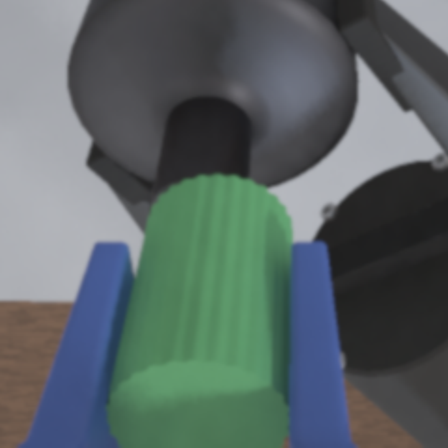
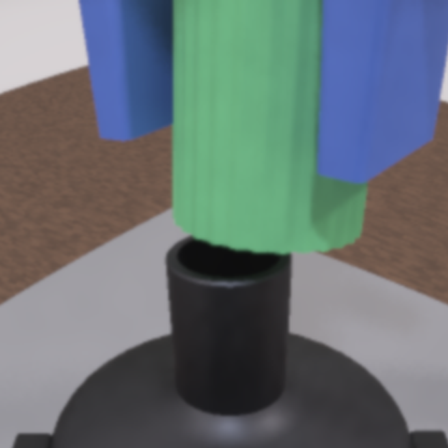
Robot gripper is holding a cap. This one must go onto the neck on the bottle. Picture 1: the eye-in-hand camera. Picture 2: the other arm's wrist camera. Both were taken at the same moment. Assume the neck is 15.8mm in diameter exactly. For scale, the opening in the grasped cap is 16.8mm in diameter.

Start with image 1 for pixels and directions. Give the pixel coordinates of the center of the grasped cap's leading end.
(220, 229)

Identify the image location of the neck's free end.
(197, 215)

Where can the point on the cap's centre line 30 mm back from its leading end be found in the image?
(199, 411)

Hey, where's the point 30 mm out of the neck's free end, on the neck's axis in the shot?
(173, 396)

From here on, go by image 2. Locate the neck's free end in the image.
(228, 253)

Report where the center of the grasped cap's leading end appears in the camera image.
(267, 219)

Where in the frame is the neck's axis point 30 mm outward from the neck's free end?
(222, 8)

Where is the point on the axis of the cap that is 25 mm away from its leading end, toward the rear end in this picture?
(279, 10)

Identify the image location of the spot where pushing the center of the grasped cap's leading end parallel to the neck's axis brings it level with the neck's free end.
(267, 254)

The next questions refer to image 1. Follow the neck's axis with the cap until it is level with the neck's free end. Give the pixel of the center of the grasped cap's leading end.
(222, 205)

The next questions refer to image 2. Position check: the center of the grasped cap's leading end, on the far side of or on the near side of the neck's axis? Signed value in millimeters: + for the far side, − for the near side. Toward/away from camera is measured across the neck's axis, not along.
-0.3

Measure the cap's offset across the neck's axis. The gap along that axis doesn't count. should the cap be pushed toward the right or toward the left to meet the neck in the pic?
toward the left

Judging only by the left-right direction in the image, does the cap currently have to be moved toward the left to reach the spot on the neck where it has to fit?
Yes

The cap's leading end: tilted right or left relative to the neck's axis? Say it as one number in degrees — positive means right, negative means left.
-3

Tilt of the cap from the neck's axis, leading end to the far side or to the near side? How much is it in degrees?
Near side, 5°

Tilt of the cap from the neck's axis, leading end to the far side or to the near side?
Near side

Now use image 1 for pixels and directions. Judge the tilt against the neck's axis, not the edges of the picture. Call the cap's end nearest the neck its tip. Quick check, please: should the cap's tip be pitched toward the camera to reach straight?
Yes

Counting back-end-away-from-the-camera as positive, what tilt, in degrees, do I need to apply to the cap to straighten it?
6 degrees
